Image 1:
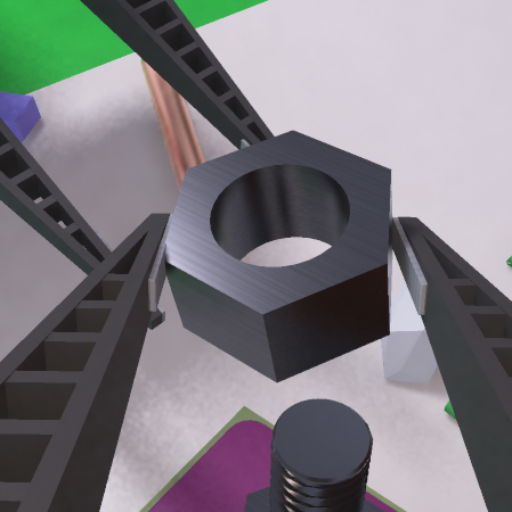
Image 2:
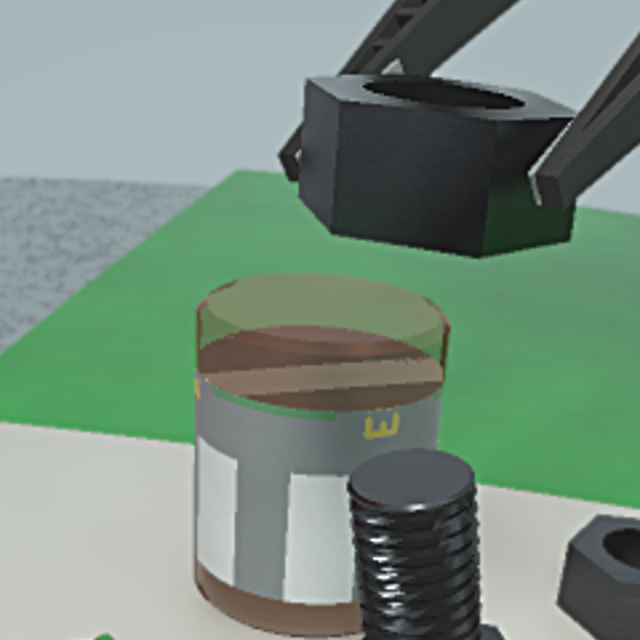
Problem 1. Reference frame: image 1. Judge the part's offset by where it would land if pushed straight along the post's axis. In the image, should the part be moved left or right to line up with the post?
Right

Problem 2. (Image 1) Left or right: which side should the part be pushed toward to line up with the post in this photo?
right

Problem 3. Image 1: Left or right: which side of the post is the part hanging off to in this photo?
left

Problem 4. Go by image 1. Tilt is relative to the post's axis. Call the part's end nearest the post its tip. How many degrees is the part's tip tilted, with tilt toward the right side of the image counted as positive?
7°

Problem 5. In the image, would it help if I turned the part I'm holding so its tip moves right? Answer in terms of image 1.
No

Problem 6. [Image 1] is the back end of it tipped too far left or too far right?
left

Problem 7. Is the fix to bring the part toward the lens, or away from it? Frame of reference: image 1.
Away from the lens, 0.7 mm.

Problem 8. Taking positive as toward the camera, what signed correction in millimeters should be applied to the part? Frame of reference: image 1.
-0.7 mm

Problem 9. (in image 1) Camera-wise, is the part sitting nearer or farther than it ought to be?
nearer

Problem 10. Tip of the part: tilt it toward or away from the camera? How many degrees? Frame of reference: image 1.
Toward, 8°
